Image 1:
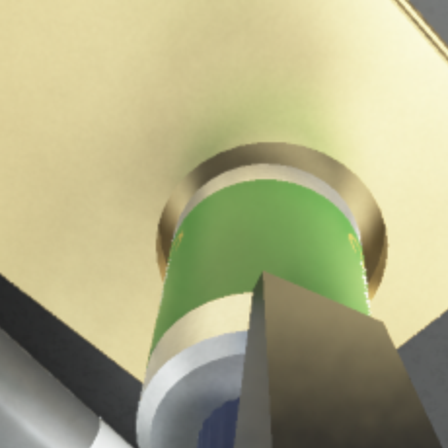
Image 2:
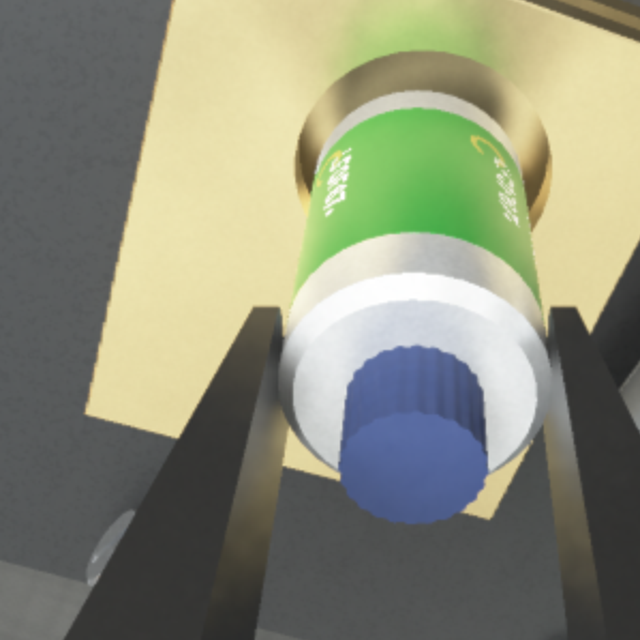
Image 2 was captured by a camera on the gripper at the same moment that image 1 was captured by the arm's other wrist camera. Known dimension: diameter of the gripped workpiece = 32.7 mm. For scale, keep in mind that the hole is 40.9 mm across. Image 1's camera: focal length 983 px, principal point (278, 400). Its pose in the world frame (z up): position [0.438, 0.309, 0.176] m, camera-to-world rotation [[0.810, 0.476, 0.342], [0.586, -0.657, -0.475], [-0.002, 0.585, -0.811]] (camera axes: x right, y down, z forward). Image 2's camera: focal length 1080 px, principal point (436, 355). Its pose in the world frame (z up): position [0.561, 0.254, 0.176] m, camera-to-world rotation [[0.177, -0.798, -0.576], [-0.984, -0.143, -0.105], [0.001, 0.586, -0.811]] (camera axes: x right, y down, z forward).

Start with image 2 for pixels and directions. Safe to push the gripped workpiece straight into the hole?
Yes. It's lined up and straight, so slide it straight in.
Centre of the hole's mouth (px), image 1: (271, 253)
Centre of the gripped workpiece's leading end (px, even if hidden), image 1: (267, 248)
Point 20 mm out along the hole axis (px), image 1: (271, 311)
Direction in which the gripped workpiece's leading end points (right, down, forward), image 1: [0.01, -0.59, 0.81]
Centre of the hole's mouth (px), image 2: (423, 176)
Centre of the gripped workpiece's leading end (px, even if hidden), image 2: (418, 183)
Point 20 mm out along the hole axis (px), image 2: (422, 239)
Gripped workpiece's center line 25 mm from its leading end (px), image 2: (417, 265)
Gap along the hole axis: 0 mm
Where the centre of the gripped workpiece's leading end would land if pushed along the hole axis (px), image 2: (418, 183)
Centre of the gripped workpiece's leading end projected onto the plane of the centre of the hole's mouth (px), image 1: (267, 247)
